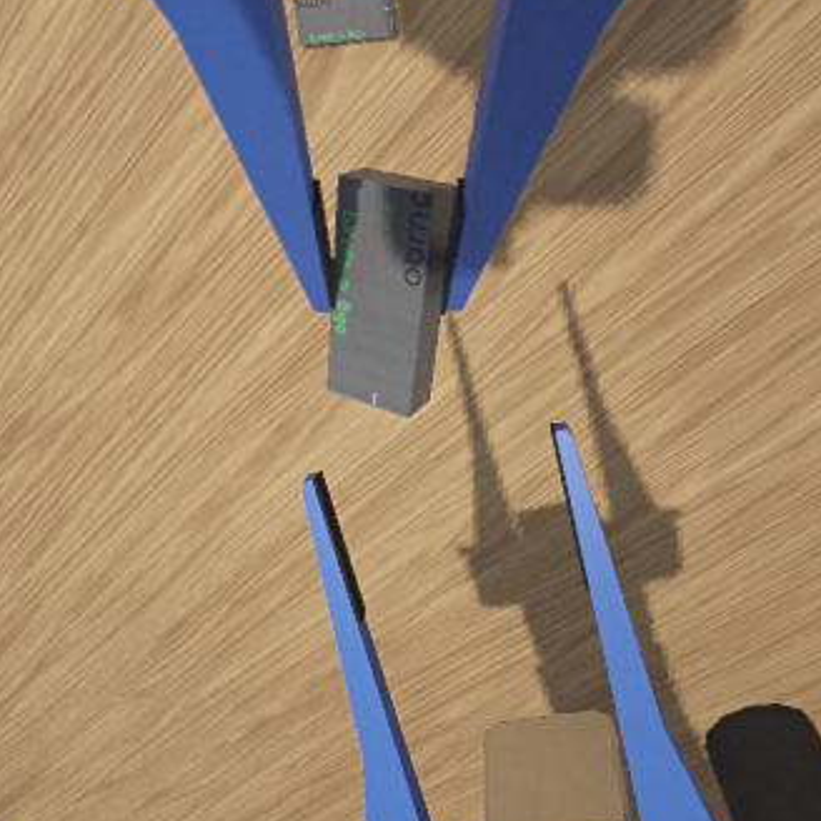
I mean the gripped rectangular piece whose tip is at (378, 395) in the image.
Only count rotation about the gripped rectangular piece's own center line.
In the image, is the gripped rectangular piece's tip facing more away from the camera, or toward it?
away
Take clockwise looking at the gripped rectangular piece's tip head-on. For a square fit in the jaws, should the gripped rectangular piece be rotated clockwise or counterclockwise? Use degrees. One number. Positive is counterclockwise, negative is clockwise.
-28.5
